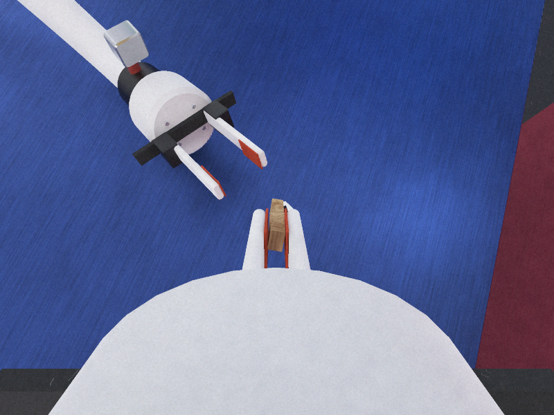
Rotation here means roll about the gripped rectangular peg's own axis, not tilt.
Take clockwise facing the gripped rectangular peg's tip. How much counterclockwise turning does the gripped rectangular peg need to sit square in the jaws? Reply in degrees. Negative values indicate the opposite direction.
-9
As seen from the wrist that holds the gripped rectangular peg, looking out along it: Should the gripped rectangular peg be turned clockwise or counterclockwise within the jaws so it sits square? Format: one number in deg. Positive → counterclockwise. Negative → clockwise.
9
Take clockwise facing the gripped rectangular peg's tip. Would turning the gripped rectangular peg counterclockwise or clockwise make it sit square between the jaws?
Clockwise
